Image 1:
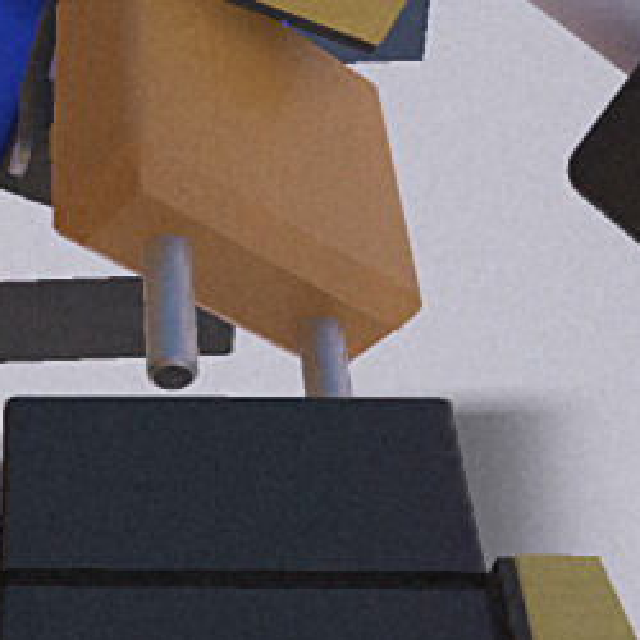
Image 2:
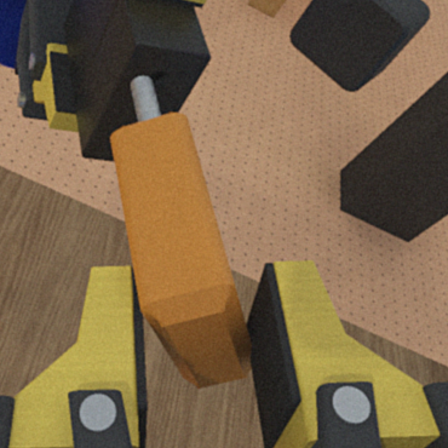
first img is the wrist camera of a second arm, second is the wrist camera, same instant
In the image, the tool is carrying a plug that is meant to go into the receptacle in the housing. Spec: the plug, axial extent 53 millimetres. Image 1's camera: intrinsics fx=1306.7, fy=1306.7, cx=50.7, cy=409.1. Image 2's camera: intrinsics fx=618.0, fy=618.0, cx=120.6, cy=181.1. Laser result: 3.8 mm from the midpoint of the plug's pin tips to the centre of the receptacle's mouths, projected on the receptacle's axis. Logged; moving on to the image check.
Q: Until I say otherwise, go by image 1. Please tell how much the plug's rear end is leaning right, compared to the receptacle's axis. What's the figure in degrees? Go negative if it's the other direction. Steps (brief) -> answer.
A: Tip at [258, 418]
50 mm back along its center line: [222, 52]
If it were straight, that would be at [222, 52]
The difference has a component of 0.0 px right
At about 9.24 px/mm, that's 0.0 / 9.24 = 0.0 mm
Its rear end leans asin(0.0 / 50) = 0° that way
Answer: 0
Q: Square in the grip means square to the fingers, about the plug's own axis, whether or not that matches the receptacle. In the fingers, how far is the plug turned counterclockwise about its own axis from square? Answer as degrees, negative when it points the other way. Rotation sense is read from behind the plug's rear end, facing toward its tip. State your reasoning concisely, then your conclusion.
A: Across its tip, its midline runs from [242, 429] to [275, 406]
Square in the fingers, that would run from [247, 431] to [270, 404]
So it's rolled about 14° counterclockwise
Answer: 14
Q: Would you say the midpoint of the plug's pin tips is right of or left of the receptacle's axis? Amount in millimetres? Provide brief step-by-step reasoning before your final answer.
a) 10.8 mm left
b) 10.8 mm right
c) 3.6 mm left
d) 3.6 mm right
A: Tip at [258, 418], receptacle at [218, 454]
Gap along the axis ≈ 3.8 mm
Pushed straight in, it lands at [262, 454]
Its miss has a component of 43.3 px right
Scale that way ≈ 11.92 px/mm
Offset = 43.3 / 11.92 = 3.6 mm
Answer: d
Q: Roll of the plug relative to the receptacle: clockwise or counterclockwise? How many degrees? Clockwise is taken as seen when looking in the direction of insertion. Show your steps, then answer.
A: Across its tip, its midline runs from [242, 429] to [275, 406]
Matched to the receptacle, that would run from [255, 432] to [261, 403]
So it's rolled about 36° counterclockwise
Answer: 36 degrees counterclockwise
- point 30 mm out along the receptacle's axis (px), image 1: [199, 205]
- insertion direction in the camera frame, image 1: [-0.02, 0.80, -0.60]
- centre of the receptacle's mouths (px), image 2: [142, 111]
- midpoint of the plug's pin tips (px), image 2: [151, 112]
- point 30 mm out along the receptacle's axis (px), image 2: [168, 228]
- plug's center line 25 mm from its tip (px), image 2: [175, 211]
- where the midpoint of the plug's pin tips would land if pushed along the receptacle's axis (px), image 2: [148, 99]
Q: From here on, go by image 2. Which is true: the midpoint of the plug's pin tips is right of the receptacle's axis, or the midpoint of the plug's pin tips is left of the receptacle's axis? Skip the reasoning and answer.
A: right
